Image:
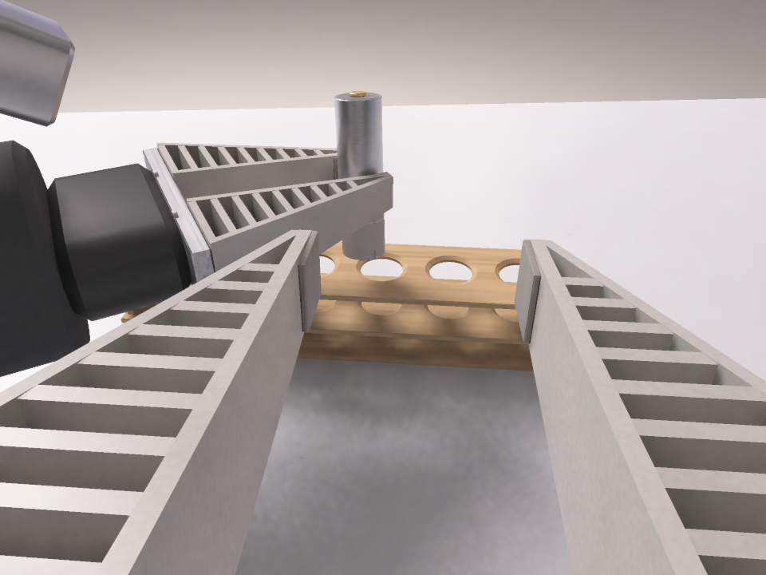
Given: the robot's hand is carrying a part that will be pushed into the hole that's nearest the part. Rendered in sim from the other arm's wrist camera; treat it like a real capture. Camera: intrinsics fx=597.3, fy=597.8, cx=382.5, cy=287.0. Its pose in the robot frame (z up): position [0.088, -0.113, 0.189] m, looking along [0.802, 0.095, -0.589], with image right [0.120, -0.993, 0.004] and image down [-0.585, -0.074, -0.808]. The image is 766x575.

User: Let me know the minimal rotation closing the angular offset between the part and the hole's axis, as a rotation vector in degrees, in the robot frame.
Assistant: [2, -9, 0]
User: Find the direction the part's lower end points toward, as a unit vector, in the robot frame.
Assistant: [-0.15, -0.04, -0.99]
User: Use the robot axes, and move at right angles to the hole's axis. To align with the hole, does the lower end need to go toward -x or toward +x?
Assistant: +x
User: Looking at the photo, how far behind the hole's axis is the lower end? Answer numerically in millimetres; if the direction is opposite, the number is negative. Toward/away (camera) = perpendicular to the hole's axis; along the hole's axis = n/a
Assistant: -7
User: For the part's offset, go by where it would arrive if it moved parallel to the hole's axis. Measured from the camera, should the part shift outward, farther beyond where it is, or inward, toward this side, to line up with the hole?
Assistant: Outward
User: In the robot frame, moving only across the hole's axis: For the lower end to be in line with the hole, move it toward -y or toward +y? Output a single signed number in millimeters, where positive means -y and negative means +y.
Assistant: 7
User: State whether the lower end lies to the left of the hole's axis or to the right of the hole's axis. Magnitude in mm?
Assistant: Left, 8 mm
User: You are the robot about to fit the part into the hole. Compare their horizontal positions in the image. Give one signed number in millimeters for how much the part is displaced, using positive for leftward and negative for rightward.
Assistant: +8 mm
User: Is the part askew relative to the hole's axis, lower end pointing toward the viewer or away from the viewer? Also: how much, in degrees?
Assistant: Toward, 9°
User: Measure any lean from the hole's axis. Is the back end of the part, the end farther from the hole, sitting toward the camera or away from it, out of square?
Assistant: Away from it
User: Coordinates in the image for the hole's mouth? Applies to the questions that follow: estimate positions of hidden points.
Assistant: (381, 266)
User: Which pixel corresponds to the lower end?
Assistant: (363, 252)
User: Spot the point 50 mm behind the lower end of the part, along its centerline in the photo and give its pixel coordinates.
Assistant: (359, 135)
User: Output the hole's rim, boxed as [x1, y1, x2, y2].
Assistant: [360, 254, 403, 278]
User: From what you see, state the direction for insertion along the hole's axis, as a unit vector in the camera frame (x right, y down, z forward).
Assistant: [0.00, 0.81, 0.59]
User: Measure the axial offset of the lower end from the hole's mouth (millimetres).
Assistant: 12 mm
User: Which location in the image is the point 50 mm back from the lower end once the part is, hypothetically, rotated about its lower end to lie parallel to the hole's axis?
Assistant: (361, 141)
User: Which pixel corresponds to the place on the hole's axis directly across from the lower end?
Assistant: (381, 243)
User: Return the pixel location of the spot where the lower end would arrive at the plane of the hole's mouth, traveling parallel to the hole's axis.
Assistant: (364, 275)
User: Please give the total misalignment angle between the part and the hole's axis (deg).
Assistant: 9°
